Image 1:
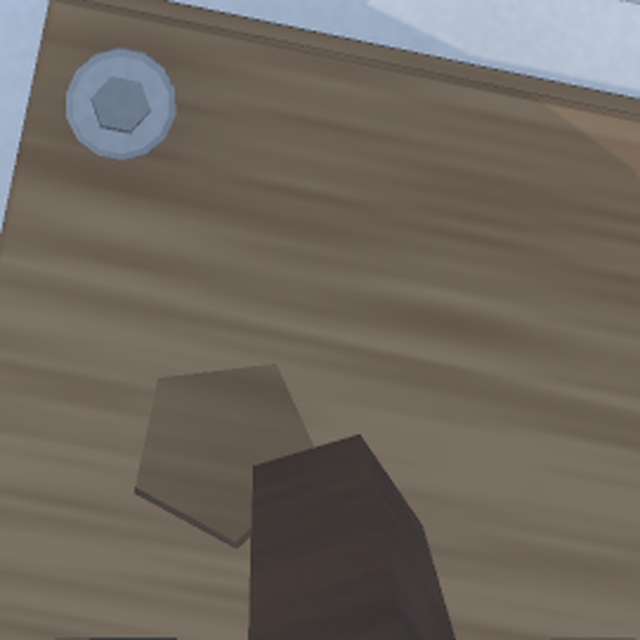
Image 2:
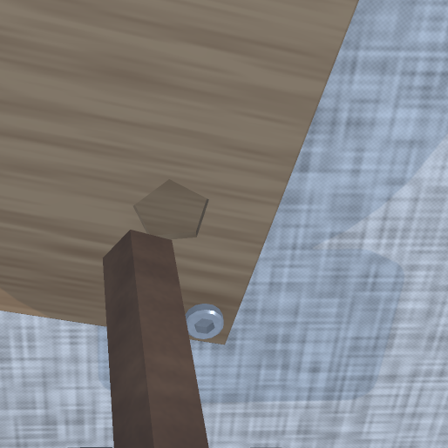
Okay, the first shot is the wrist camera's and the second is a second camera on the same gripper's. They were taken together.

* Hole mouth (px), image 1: (226, 450)
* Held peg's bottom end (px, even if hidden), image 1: (327, 520)
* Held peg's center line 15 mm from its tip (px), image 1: (337, 599)
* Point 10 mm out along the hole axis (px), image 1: (232, 498)
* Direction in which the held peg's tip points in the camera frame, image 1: [-0.03, -0.01, 1.00]
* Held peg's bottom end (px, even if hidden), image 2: (139, 254)
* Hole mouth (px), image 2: (171, 213)
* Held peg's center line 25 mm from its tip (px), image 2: (156, 391)
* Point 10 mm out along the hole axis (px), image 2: (175, 251)
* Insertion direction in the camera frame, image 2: [-0.05, -0.55, 0.83]
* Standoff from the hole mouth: 12.0 mm
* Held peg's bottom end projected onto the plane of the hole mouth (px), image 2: (138, 208)
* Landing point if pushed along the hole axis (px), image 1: (311, 461)
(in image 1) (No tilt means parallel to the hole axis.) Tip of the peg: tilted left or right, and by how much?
Right by 2°
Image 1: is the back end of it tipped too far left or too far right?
left
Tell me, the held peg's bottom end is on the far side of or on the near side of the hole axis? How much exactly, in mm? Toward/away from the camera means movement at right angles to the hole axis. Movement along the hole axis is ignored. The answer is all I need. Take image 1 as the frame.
Far side, 1.8 mm
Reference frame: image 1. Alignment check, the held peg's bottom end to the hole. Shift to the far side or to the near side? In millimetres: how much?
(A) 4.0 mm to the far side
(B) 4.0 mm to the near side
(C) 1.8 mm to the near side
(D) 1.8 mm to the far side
C
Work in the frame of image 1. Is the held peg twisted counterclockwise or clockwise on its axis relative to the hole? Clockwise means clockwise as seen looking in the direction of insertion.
Counterclockwise
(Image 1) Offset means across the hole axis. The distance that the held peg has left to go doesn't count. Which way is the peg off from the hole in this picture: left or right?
right
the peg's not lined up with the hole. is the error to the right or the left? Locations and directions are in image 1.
to the right
